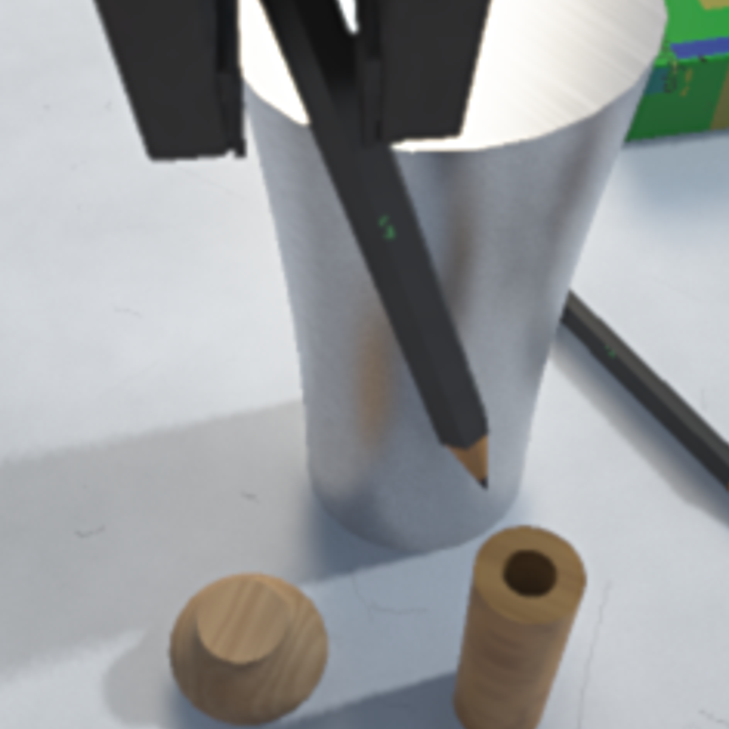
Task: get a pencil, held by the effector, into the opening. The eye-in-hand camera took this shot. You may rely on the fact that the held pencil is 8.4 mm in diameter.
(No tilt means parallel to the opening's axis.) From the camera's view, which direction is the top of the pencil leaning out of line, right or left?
Left
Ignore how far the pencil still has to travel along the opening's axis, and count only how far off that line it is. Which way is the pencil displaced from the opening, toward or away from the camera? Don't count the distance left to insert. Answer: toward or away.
away
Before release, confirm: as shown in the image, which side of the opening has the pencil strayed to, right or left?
Left
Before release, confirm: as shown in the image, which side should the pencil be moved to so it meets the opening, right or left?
Right
